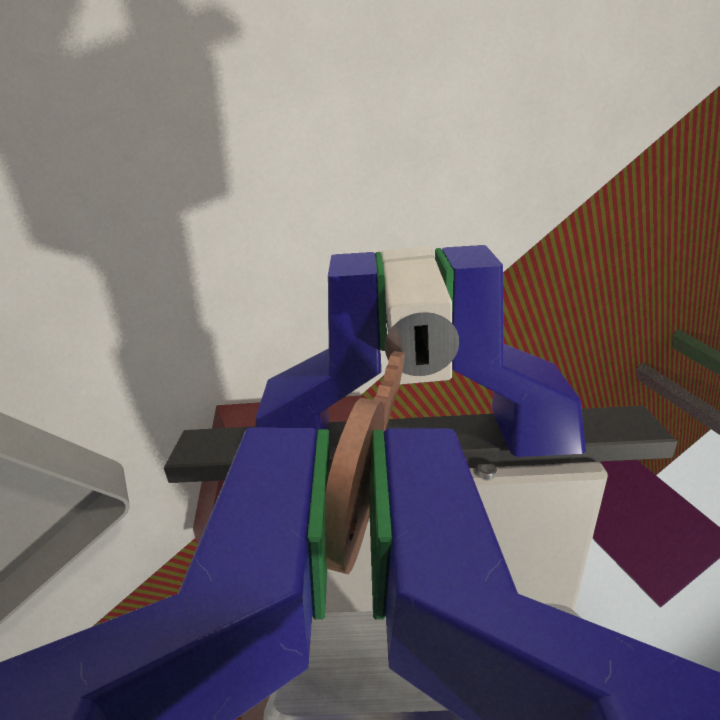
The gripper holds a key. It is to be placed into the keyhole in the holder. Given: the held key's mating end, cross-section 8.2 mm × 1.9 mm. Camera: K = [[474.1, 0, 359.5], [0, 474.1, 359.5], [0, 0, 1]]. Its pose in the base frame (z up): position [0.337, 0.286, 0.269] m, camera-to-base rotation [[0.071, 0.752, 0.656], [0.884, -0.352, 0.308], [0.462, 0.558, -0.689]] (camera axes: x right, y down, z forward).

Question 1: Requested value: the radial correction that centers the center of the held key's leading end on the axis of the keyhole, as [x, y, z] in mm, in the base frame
[-1.9, 4.0, 1.7]

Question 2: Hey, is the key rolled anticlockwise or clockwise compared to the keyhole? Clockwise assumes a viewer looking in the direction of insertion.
Clockwise

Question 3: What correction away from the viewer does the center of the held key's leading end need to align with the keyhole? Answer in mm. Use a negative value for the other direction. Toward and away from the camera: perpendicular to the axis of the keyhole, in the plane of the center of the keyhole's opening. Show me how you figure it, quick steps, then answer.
Tip at (399, 357), keyhole at (421, 345)
Gap along the axis ≈ 0.5 mm
Pushed straight in, it lands at (399, 355)
Its miss has a component of 5.7 px away from the viewer
Scale that way ≈ 4.4 px/mm
Offset = 5.7 / 4.4 = 1.3 mm
Final answer: -1.3

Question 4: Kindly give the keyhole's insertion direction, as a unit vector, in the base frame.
[0.14, 0.44, -0.89]

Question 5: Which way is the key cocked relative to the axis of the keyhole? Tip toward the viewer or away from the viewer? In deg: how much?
0°

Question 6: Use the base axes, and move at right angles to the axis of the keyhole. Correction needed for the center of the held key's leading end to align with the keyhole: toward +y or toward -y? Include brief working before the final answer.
Move to the right ≈ 4.6 mm, along [-0.14, 0.90, 0.42]
Move away from the viewer ≈ -1.3 mm, along [0.98, 0.07, 0.19]
y: 4.6 × 0.9 + -1.3 × 0.07 = 4.0 mm
Final answer: +y

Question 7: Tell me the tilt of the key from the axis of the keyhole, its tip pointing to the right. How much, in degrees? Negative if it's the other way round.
+16

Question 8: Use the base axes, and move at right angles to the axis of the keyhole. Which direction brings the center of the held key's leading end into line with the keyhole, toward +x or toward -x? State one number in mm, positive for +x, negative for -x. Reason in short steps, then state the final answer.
Move to the right ≈ 4.6 mm, along [-0.14, 0.90, 0.42]
Move away from the viewer ≈ -1.3 mm, along [0.98, 0.07, 0.19]
x: 4.6 × -0.14 + -1.3 × 0.98 = -1.9 mm
Final answer: -1.9

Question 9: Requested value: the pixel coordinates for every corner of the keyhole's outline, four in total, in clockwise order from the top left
(414, 325), (427, 324), (429, 364), (415, 365)

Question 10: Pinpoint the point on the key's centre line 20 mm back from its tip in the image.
(374, 428)

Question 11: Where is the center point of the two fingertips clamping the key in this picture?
(350, 469)

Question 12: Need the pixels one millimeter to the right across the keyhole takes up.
5.3

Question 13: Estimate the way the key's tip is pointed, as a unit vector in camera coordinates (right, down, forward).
[0.26, -0.58, 0.78]

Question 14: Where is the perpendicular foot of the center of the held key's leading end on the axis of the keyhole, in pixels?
(422, 346)

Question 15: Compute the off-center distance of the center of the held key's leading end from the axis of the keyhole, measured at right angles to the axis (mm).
4.8
